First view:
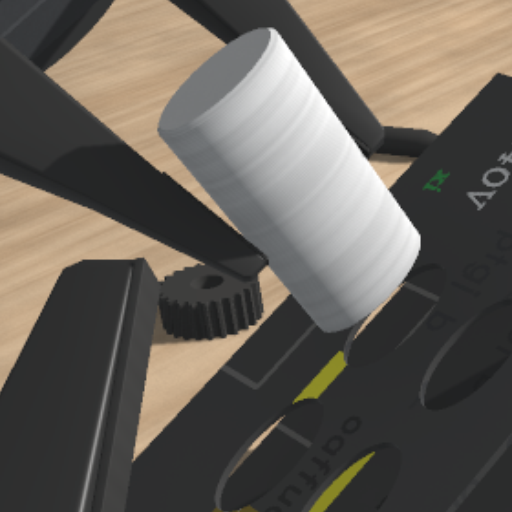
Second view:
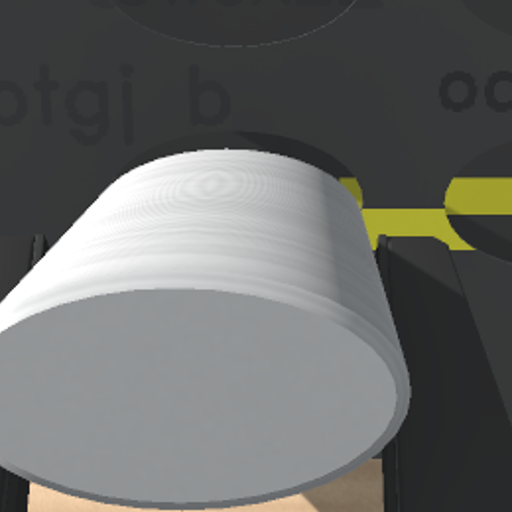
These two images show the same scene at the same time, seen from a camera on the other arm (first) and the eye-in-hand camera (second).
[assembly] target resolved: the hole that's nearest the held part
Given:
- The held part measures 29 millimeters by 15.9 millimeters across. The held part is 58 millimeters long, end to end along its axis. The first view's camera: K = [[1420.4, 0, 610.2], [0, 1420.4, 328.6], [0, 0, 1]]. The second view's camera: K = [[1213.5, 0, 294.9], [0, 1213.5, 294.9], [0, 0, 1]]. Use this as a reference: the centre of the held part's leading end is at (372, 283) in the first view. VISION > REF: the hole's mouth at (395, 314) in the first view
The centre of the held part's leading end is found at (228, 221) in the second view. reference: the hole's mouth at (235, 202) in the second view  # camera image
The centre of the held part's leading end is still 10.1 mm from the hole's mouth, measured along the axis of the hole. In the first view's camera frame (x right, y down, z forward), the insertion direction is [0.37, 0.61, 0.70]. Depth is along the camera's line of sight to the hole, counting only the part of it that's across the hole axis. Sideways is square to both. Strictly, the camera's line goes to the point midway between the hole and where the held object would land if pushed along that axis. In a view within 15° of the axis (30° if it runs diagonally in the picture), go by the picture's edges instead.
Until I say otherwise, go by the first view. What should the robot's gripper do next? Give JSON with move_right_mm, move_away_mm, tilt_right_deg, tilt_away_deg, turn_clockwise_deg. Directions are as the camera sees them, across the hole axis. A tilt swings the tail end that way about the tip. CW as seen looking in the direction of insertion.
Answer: {"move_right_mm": -0.2, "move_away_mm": -0.3, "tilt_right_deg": 0, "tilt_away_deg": 0, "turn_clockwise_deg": 0}
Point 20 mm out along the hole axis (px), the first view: (348, 253)
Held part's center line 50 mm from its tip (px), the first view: (240, 110)
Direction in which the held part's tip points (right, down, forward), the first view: [0.37, 0.61, 0.70]
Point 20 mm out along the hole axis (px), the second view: (225, 237)
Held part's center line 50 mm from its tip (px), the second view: (188, 358)
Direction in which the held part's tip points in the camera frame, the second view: [0.00, -0.25, 0.97]
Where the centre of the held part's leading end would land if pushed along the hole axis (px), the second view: (232, 204)
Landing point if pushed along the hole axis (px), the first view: (395, 313)
